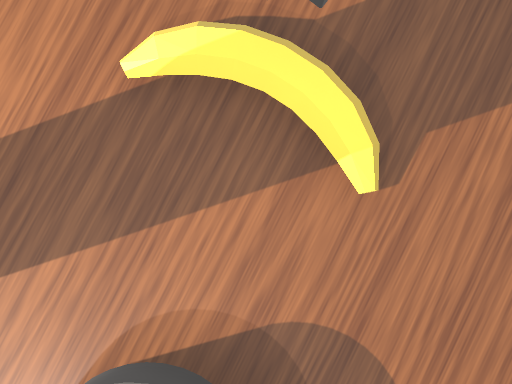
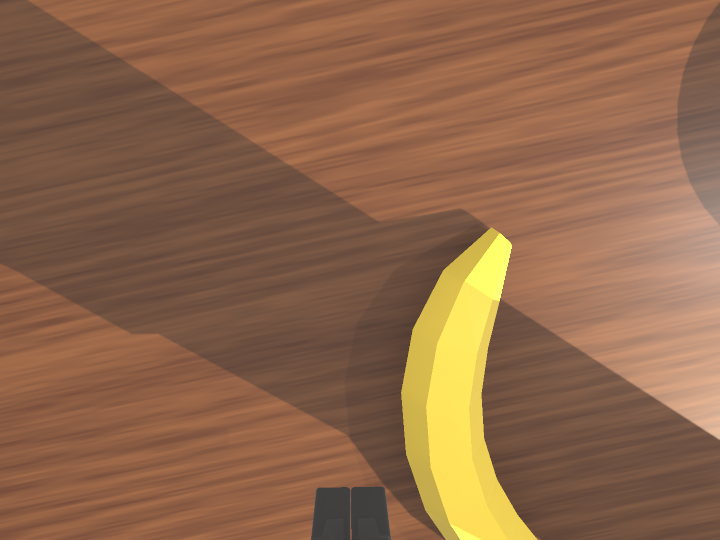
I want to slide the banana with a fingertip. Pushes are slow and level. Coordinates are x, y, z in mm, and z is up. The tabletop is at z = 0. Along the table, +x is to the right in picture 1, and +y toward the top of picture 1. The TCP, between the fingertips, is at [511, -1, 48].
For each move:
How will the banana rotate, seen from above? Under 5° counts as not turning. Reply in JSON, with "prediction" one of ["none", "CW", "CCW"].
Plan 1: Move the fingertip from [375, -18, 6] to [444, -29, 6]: {"prediction": "none"}
